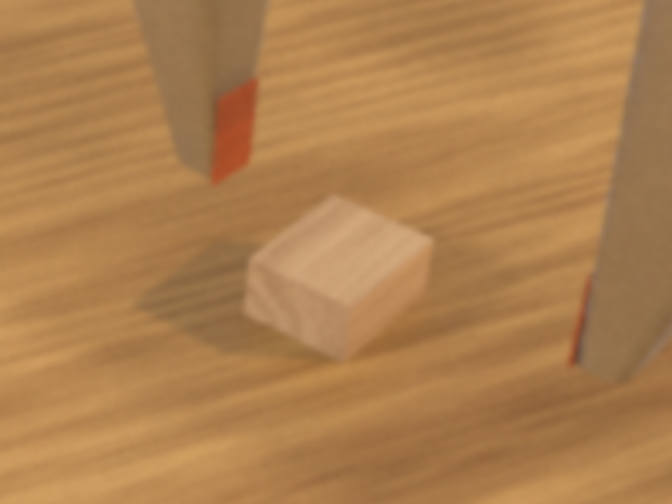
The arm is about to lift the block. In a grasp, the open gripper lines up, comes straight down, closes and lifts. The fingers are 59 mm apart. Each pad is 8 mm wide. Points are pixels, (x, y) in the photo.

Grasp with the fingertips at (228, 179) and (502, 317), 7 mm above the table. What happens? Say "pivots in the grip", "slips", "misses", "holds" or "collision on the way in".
holds
